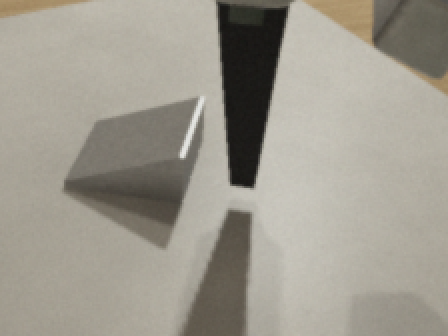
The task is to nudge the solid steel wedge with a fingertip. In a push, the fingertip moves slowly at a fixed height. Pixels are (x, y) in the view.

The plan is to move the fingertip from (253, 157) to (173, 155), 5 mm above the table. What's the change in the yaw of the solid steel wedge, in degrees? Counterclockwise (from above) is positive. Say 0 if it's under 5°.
0
